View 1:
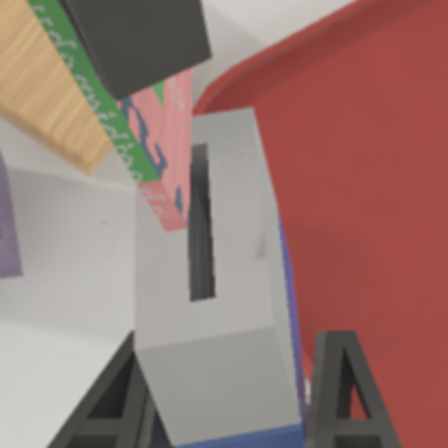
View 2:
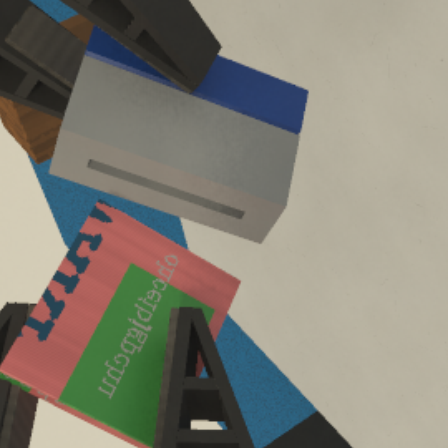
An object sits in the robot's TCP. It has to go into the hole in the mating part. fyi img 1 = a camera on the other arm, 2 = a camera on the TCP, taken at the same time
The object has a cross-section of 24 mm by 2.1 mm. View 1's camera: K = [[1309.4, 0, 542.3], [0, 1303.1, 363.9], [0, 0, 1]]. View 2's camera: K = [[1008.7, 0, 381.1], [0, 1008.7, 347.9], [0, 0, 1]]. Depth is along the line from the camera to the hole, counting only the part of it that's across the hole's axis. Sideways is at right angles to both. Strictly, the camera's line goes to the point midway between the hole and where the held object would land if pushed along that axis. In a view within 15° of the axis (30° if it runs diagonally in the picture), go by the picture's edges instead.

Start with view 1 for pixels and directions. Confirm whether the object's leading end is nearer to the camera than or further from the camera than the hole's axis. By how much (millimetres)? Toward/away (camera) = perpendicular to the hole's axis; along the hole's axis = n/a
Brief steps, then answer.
View 1: leading end at [180, 133], hole at [199, 217]
View 2: leading end at [169, 243], hole at [167, 190]
Let g be the gap along the axis, d the offset away from view 1's camera, and s the offset to the right in view 1
s ≈ 0.7 mm
In view 1 it looks 8.2 mm out along the axis: 0.78 g + 0.62 d = 8.2
In view 2 it looks 2.3 mm across the axis (right is positive): 1.0 d + 0.06 s = 2.3
Solving: g = 8.7 mm, d = 2.3 mm
Final answer: 2.3 mm further
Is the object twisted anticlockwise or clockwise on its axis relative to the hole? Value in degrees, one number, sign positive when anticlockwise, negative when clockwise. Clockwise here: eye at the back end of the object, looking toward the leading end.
-6
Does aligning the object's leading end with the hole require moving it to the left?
yes
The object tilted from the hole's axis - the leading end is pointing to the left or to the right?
right
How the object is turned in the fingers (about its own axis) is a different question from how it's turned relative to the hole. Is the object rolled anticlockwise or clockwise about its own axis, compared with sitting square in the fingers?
clockwise
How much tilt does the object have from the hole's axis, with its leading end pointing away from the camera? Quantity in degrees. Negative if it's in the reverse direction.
10
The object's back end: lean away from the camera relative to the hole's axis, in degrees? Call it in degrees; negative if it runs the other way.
-10
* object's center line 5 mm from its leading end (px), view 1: [162, 97]
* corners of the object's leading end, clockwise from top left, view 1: [173, 45], [193, 42], [189, 230], [166, 233]
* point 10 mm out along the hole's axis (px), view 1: [174, 136]
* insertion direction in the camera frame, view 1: [0.04, 0.68, 0.73]
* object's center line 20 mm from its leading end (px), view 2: [117, 346]
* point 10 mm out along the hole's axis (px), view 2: [153, 245]
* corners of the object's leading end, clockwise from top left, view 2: [99, 197], [241, 280], [236, 286], [95, 205]
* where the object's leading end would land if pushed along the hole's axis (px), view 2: [181, 196]
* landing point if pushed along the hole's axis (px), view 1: [201, 202]
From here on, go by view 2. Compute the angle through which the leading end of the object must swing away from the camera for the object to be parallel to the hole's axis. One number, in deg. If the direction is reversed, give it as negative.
-8
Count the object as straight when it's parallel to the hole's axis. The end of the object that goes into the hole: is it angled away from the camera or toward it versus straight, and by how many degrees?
Away from the camera, 8°
